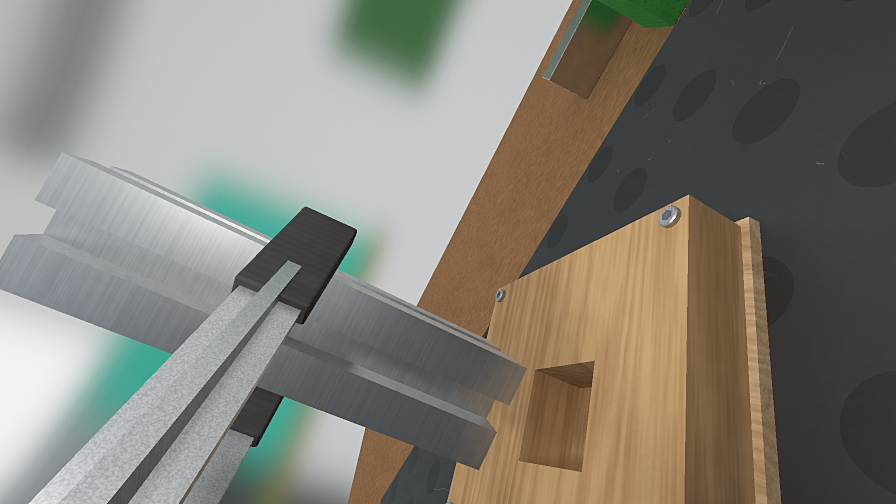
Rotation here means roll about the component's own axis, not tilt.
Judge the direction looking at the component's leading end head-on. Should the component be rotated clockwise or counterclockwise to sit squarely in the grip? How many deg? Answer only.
counterclockwise, 31°
